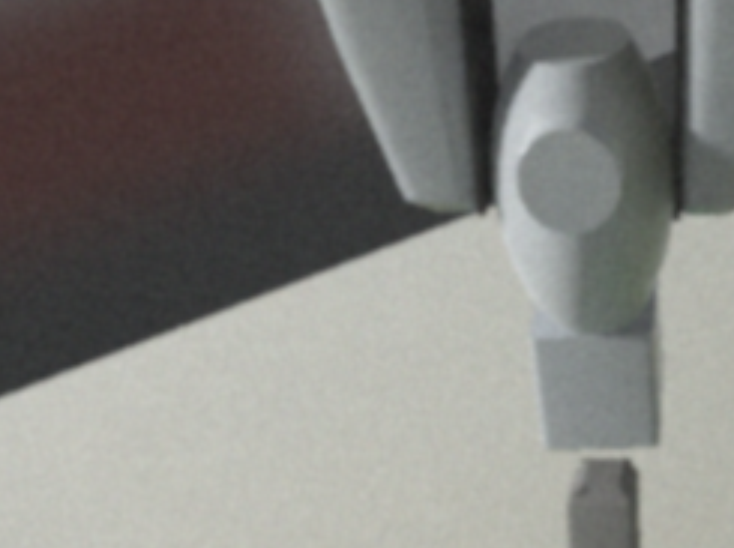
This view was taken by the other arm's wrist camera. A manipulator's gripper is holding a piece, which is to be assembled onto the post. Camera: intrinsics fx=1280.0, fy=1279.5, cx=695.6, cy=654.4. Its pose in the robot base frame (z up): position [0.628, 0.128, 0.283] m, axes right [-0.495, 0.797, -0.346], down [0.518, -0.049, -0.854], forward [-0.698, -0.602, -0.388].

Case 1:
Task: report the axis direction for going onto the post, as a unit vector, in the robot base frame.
[0.17, -0.30, -0.94]
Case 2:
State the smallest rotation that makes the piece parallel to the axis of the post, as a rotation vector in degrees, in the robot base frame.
[5, -12, 5]
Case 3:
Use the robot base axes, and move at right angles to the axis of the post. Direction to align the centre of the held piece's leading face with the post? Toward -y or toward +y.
-y
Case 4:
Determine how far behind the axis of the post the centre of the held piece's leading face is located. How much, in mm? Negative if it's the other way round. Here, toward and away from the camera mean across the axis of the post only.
-3.9
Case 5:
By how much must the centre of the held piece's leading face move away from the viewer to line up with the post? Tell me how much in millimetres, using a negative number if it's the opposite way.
3.9
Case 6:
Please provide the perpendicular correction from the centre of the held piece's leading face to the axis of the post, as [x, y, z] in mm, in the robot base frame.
[-2.8, -2.7, 0.4]
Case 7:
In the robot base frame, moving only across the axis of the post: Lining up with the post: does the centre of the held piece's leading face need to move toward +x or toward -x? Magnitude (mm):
-x, 2.8 mm
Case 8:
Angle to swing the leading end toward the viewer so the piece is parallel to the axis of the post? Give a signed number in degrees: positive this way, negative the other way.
14
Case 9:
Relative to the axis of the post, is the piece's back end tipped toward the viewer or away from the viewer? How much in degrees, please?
toward, 14°
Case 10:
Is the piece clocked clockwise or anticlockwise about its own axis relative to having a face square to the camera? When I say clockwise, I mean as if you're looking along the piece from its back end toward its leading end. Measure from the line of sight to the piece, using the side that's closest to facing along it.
clockwise
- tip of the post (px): (603, 471)
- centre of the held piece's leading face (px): (606, 407)
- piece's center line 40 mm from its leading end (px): (575, 60)
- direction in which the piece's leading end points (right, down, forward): [0.03, 0.77, 0.63]
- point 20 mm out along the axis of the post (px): (598, 313)
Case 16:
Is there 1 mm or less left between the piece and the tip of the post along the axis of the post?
no
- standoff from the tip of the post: 9.3 mm
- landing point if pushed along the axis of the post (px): (608, 480)
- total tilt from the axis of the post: 14°
